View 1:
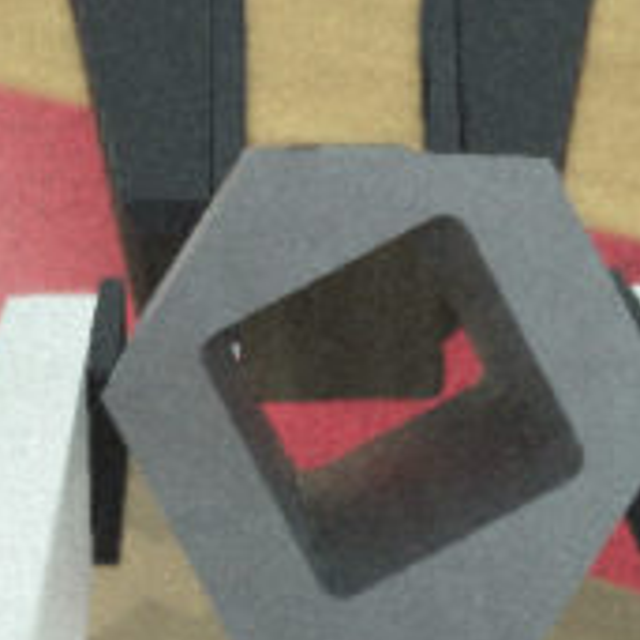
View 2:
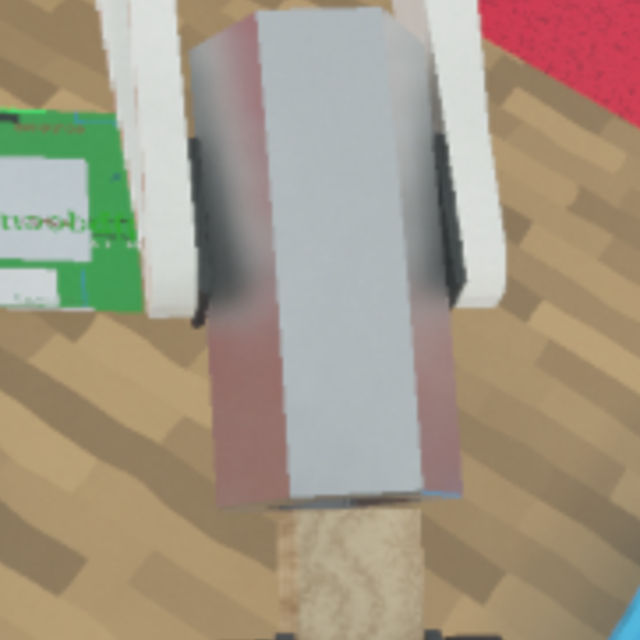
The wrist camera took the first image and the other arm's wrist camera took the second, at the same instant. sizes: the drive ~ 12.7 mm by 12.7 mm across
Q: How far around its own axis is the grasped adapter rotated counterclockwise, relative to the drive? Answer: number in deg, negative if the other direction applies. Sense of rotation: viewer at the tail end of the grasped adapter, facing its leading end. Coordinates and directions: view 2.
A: 27
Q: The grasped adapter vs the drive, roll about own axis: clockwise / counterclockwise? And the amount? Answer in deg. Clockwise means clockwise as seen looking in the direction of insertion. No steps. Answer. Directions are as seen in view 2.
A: counterclockwise, 27°
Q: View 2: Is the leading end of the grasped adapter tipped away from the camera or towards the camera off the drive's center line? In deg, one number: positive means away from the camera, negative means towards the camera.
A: 1
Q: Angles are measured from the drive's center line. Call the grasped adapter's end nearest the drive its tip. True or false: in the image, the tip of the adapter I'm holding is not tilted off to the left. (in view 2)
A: True
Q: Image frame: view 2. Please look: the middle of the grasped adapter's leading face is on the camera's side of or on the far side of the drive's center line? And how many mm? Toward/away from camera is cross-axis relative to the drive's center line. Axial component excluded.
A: far side, 1.9 mm
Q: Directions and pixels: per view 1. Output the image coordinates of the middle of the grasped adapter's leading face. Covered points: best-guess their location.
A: [344, 332]
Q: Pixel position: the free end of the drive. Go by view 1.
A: [341, 298]
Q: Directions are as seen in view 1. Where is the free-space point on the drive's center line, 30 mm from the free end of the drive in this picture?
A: [345, 339]
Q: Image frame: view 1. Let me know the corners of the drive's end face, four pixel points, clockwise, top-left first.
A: [236, 197], [442, 193], [445, 400], [240, 403]
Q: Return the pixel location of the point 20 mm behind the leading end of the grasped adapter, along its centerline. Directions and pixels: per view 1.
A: [360, 356]
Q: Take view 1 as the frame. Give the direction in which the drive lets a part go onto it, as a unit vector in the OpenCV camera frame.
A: [0.01, -0.05, 1.00]
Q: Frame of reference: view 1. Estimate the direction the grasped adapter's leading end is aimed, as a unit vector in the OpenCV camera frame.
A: [-0.02, -0.04, 1.00]
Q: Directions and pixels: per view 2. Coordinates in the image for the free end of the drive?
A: [346, 514]
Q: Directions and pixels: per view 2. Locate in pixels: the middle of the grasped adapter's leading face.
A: [341, 504]
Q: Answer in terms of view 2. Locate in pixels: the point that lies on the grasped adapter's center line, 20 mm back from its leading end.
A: [329, 311]
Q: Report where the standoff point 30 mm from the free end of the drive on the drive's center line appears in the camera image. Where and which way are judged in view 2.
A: [336, 225]
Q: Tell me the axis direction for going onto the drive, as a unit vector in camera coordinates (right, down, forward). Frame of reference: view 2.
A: [0.01, 0.99, -0.12]
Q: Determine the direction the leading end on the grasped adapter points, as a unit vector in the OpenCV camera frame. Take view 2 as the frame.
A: [0.04, 0.99, -0.11]
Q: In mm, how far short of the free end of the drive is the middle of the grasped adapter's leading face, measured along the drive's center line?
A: 1.2 mm
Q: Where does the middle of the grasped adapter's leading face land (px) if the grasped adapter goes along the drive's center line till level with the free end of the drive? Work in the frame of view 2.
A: [341, 516]
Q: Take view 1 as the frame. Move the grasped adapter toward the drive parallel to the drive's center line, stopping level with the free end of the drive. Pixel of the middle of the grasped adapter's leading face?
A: [344, 330]
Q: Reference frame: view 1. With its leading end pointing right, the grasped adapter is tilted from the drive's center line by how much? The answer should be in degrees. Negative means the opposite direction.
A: -2
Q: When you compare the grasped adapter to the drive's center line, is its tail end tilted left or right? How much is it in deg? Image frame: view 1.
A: right, 2°
